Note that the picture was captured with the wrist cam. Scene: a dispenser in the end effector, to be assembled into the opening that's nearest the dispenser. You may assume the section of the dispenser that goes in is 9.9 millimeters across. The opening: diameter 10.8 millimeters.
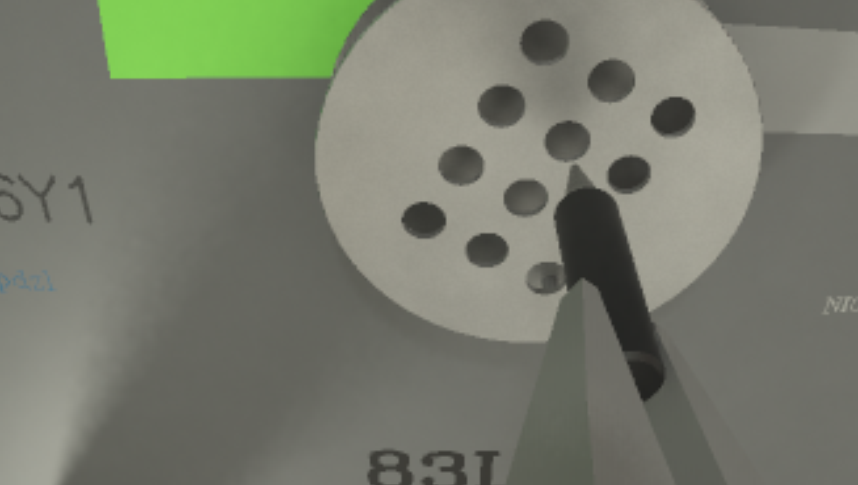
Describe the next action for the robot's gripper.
It's lined up and straight, so guide it straight in.
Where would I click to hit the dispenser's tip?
[574, 167]
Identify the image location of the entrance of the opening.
[567, 141]
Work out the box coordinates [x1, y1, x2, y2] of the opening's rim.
[544, 121, 590, 161]
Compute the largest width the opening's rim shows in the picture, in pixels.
47
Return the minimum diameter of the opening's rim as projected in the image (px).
40
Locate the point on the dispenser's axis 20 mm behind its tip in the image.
[587, 221]
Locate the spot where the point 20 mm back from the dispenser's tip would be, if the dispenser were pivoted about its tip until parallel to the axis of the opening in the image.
[586, 219]
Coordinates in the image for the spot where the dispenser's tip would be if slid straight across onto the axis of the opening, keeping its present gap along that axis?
[573, 167]
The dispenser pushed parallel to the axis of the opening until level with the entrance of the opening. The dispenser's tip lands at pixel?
[568, 142]
